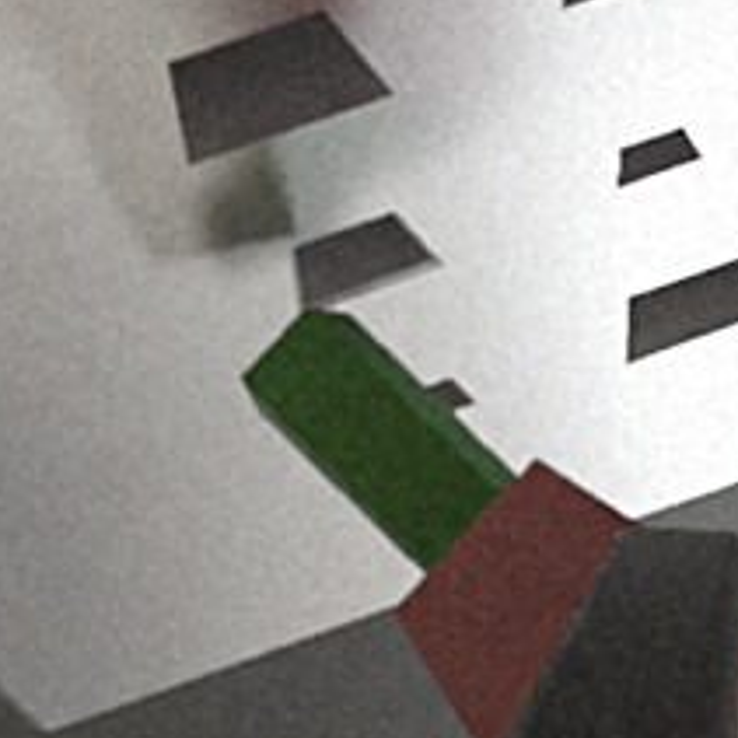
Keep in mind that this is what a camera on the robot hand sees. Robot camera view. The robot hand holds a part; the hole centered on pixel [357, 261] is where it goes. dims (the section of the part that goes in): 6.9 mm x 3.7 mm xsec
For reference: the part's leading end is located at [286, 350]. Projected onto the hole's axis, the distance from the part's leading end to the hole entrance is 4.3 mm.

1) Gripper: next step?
Swing the part's rear end 27° left and 16° toward the camera, pivoting on its tip. Turn it 13° clockwise, as seen from its rear end. Move the part 4.6 mm right. Then guide it straight in.
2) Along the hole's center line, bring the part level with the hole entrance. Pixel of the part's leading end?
[268, 289]
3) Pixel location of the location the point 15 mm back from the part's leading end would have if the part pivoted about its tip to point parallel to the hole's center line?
[356, 585]
